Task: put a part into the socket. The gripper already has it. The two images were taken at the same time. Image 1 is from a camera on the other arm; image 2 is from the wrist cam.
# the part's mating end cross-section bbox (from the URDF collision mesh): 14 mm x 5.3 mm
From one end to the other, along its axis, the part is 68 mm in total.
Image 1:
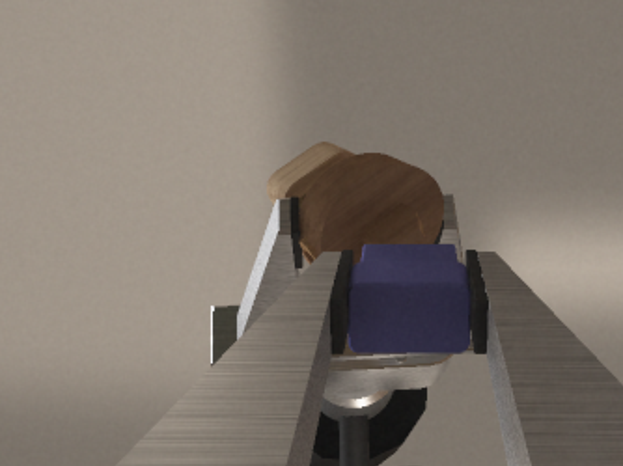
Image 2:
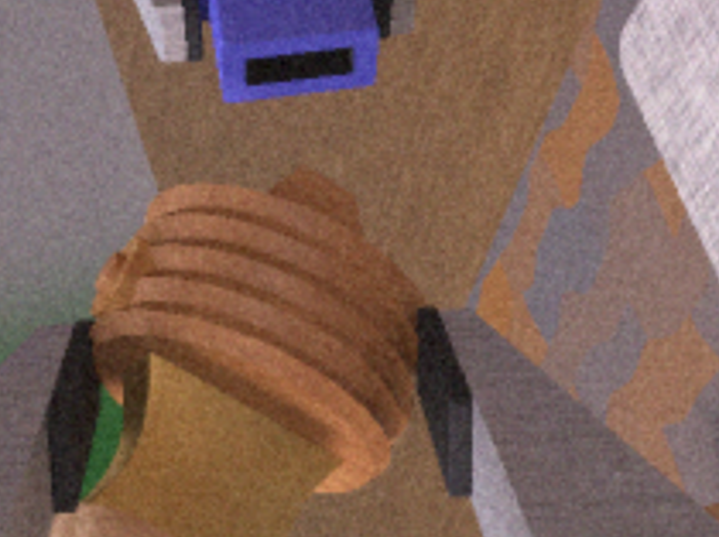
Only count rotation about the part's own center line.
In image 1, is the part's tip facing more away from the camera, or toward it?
Toward

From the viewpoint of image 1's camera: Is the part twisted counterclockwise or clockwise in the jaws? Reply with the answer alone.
Counterclockwise

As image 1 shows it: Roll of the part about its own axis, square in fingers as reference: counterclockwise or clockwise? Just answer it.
Counterclockwise

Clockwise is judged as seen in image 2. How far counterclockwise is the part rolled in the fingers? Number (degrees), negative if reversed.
-29
